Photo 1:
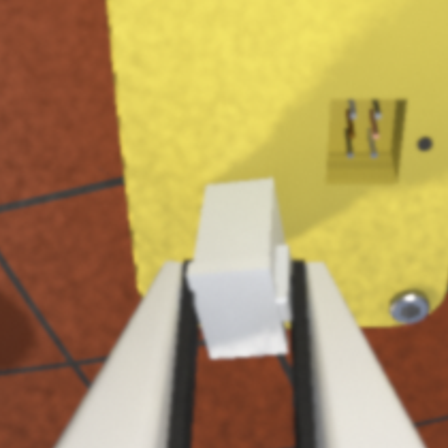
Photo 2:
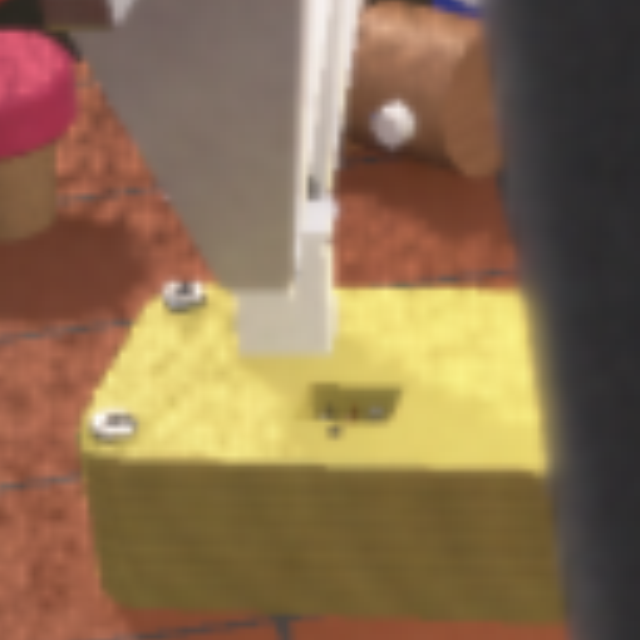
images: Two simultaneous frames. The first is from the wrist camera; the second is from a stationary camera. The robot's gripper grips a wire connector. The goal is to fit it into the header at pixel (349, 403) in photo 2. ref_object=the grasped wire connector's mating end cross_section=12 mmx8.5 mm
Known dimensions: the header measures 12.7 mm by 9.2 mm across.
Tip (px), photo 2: (287, 340)
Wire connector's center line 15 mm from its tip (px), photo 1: (240, 296)

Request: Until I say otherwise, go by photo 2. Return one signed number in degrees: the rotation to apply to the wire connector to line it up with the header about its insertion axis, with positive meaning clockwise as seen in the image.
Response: 9.5

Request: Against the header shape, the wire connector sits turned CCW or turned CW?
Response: CCW

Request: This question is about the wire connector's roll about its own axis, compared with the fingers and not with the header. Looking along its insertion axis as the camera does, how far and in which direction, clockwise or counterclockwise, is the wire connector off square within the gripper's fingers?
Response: It's 9.4° counterclockwise off square in the fingers.

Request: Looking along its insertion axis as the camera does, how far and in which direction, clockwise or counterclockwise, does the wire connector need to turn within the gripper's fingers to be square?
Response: It needs to turn 9.4° clockwise in the fingers.
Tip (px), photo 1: (247, 217)
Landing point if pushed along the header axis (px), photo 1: (247, 215)

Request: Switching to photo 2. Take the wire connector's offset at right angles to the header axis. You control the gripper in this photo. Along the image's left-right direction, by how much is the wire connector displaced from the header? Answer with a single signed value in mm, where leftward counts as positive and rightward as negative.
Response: +7 mm

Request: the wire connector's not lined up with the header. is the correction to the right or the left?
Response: to the right

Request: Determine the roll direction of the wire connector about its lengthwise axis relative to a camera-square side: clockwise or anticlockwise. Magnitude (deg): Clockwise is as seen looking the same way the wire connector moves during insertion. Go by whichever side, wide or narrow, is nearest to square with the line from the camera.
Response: Unclear from this view: probably between 11.0 deg clockwise and 20.0 deg anticlockwise. I'd look again from closer, or from another side.
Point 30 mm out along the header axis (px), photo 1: (393, 327)
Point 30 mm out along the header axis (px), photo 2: (322, 192)

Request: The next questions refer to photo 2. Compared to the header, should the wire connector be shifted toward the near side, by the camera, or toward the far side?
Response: Toward the near side, 17 mm.
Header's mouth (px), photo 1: (365, 143)
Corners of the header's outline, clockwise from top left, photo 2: (309, 383), (405, 386), (389, 423), (291, 420)
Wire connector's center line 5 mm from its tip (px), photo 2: (285, 306)
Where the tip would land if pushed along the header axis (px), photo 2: (288, 344)

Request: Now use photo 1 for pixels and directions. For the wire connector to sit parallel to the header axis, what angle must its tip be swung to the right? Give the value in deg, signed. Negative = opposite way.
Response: -1.4
